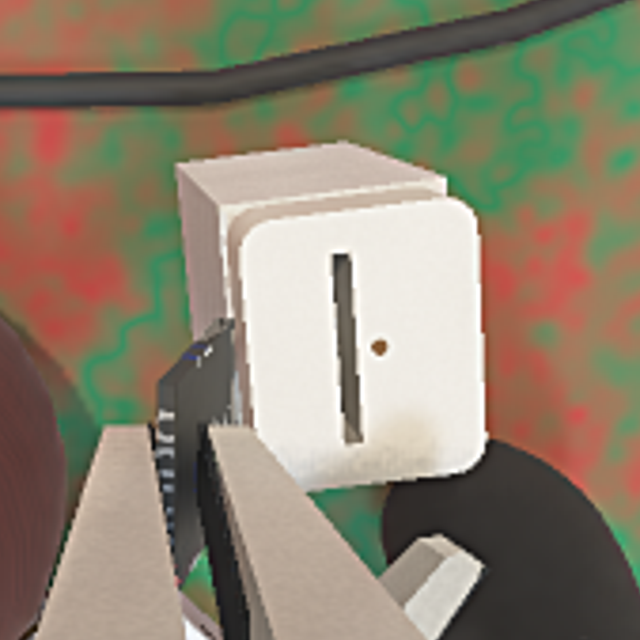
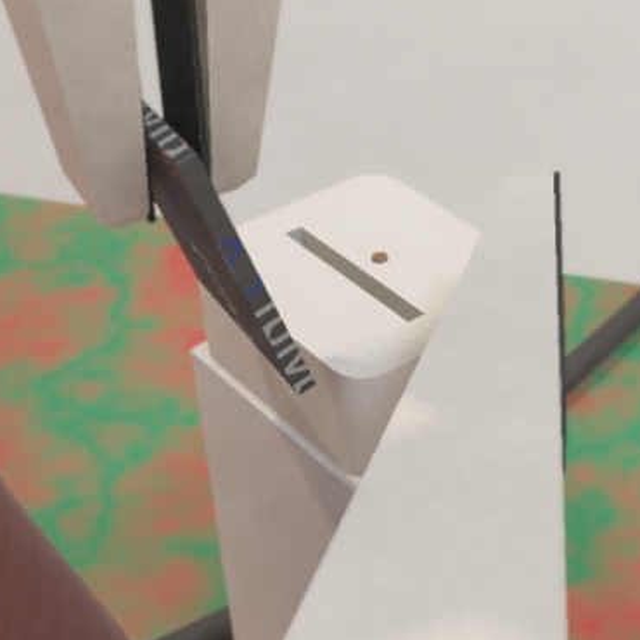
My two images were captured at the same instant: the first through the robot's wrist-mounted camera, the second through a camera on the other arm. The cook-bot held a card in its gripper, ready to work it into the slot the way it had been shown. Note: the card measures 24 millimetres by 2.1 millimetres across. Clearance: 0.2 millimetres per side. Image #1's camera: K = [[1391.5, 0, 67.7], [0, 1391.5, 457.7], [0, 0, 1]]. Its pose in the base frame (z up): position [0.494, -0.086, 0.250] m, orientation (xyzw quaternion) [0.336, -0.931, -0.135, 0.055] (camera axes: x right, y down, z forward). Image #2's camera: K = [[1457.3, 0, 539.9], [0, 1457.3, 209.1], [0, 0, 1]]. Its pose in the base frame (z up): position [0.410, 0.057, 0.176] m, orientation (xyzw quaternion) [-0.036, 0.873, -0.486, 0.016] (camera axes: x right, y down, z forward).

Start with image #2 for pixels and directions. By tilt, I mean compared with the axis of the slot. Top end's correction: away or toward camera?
away

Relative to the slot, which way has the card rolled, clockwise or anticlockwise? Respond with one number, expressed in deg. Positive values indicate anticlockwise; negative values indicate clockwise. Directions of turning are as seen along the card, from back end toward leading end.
-7

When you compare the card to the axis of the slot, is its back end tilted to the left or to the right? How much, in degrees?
Left, 15°

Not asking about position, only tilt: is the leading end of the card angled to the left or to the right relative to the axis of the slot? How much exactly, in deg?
Right, 15°

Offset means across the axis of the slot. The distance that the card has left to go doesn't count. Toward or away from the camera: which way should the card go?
Away from the camera
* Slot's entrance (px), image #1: (347, 350)
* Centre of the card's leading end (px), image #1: (222, 412)
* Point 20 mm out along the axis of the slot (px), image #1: (384, 389)
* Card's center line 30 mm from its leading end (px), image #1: (169, 490)
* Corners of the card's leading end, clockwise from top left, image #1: (217, 317), (234, 318), (227, 504), (211, 503)
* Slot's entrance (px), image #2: (351, 272)
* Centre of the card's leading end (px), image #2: (255, 330)
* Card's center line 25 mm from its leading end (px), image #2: (161, 158)
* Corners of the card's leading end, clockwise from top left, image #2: (199, 281), (215, 271), (317, 385), (299, 397)
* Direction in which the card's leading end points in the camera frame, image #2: [0.22, 0.71, 0.67]
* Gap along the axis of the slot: 3 mm
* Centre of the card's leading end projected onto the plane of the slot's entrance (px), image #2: (257, 349)
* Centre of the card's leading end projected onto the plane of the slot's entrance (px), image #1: (220, 407)

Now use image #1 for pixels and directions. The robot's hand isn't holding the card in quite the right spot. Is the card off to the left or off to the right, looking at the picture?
It's off to the left.

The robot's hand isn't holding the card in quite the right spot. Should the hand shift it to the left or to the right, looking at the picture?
It should shift it to the right.

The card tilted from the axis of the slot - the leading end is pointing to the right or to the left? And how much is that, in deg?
Right, 17°

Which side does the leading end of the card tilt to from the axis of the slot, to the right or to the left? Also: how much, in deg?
Right, 17°

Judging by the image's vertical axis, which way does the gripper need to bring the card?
Up

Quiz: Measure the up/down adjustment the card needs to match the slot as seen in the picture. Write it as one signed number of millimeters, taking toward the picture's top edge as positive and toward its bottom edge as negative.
+7 mm
